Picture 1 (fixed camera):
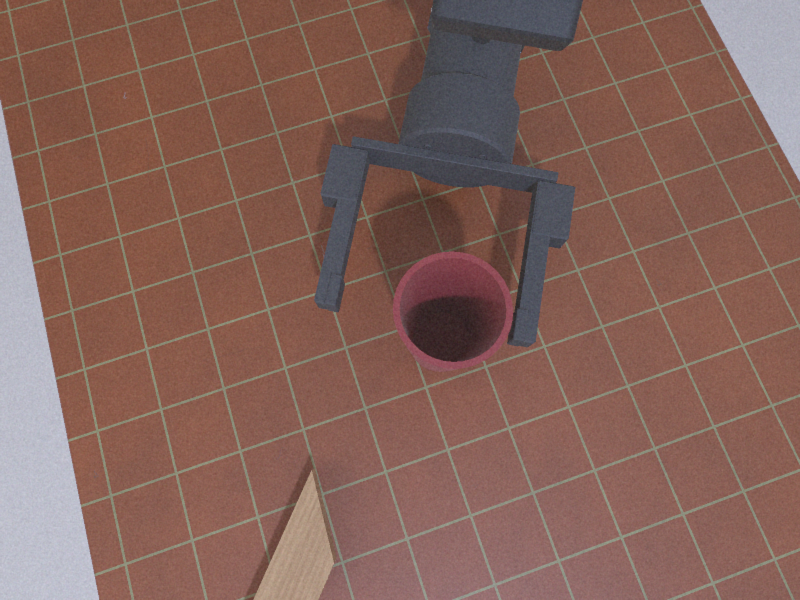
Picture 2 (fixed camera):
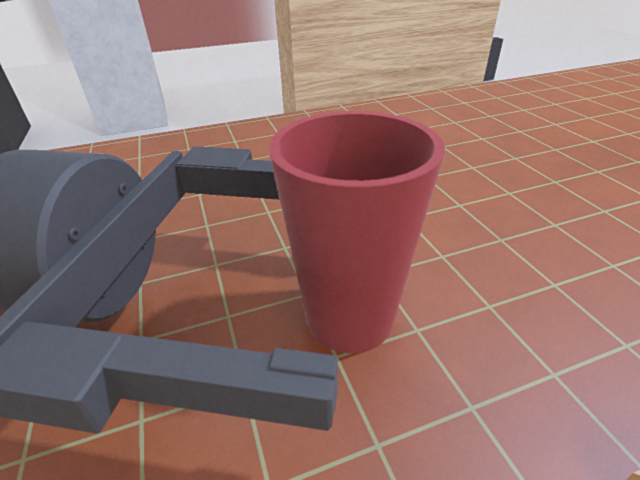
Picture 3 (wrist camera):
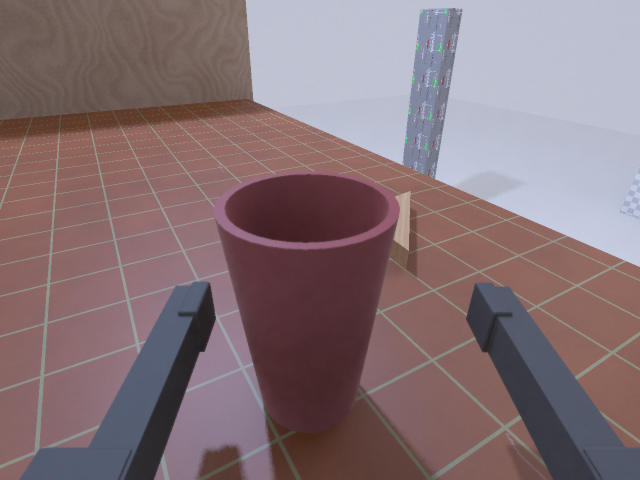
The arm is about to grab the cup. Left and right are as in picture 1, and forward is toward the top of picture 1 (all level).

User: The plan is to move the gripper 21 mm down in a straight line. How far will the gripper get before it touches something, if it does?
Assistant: About 14 mm
